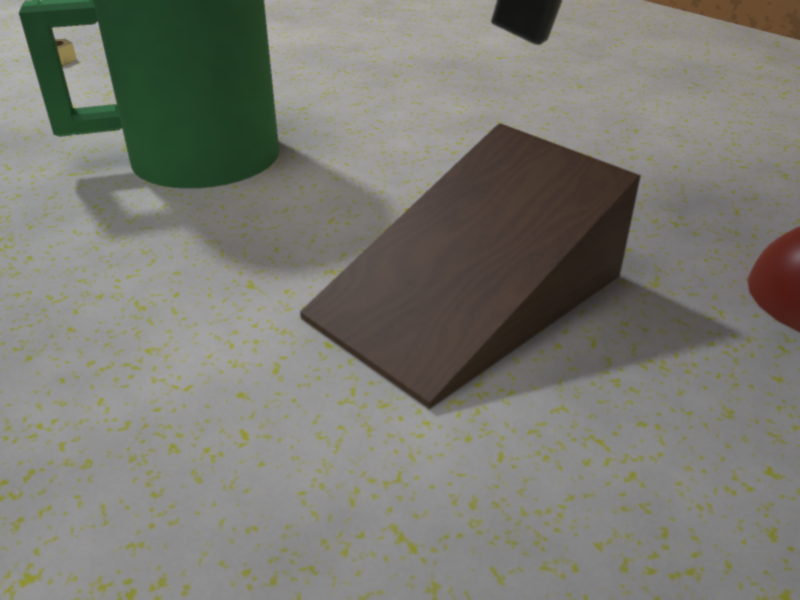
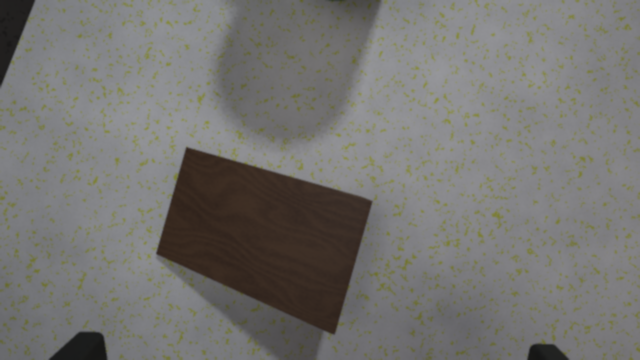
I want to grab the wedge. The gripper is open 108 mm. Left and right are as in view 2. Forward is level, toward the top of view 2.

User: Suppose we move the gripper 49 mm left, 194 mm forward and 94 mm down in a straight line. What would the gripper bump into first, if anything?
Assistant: The mug
